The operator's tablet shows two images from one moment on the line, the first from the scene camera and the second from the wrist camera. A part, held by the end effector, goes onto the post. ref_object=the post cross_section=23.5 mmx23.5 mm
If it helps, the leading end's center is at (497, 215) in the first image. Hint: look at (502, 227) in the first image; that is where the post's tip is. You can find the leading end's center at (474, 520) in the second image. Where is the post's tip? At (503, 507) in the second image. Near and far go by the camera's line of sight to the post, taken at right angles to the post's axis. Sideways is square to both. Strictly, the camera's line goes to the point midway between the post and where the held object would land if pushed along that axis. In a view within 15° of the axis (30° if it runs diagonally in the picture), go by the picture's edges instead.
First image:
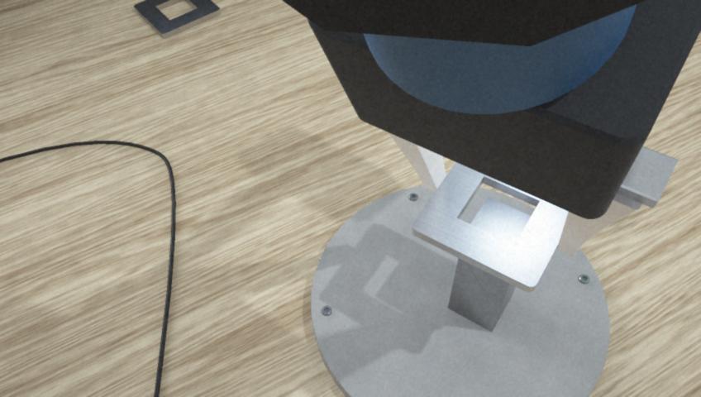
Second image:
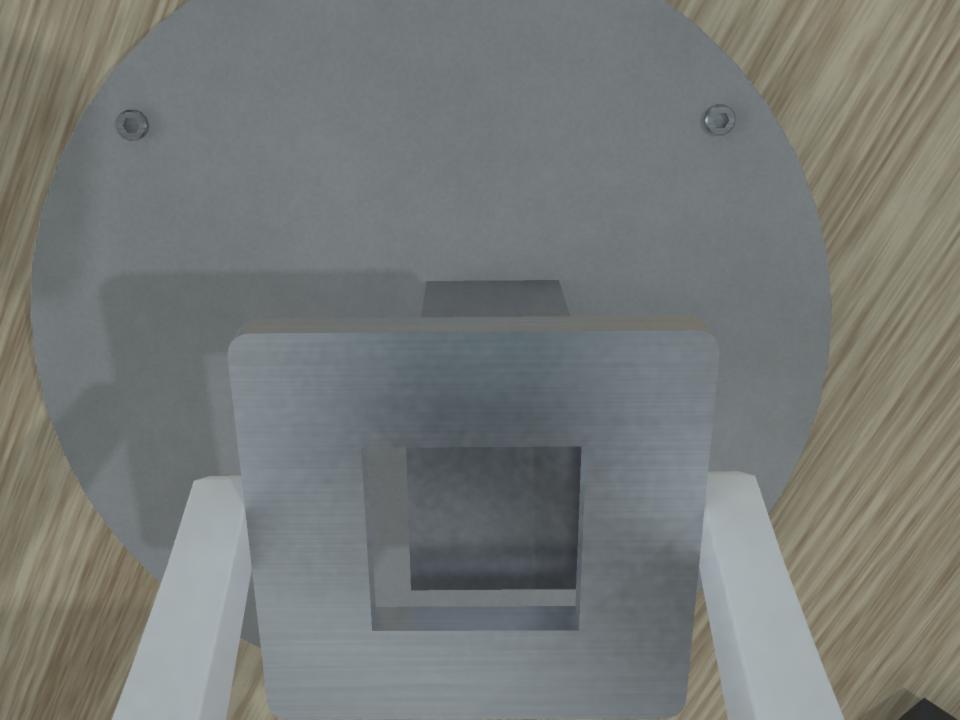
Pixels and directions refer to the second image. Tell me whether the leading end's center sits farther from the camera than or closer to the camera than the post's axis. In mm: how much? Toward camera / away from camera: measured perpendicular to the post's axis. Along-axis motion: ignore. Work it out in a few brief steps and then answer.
The second image: leading end at (474, 520), post at (503, 507)
The first image: leading end at (497, 215), post at (502, 227)
Let g be the gap along the axis, d the offset away from the second image's camera, and s the offset to the right in the second image
s ≈ -3.6 mm
In the second image it looks 1.3 mm out along the axis: 0.48 g + 0.88 d + 0.03 s = 1.3
In the first image it looks 3.9 mm out along the axis: 0.61 g - 0.78 d - 0.13 s = 3.9
Solving: g = 4.5 mm, d = -0.9 mm
Final answer: Closer, 0.9 mm
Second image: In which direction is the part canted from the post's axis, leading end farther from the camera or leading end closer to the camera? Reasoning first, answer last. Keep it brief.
If it were straight, the part would be seen about 29° from end-on
It's seen about 32° from end-on
Its tail end leans 32 - 29 = 3° farther from the camera, so its leading end points closer to the camera
Final answer: Closer
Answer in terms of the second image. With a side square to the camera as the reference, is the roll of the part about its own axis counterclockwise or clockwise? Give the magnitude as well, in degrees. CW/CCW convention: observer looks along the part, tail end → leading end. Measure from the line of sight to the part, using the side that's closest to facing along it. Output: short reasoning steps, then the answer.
Across its leading end, its midline runs from (257, 521) to (693, 519)
Square to the camera, that would run from (257, 519) to (692, 521)
So it's rolled about 1° counterclockwise
Final answer: Counterclockwise, 1°
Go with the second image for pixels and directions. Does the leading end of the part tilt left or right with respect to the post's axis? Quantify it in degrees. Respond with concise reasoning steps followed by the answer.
Leading end at (474, 520)
10 mm back along its center line: (474, 570)
If it were straight, that would be at (475, 566)
The difference has a component of 0.8 px left
At about 9.17 px/mm, that's 0.8 / 9.17 = 0.1 mm
Its tail end leans asin(0.1 / 10) = 1° that way, so its leading end points right
Final answer: Right, 1°
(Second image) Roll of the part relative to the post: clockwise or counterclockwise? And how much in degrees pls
0°
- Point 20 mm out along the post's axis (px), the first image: (511, 196)
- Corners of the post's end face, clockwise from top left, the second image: (405, 420), (603, 418), (596, 589), (410, 590)
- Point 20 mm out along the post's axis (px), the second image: (510, 600)
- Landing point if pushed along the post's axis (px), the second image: (474, 502)
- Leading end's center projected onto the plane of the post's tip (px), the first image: (495, 222)
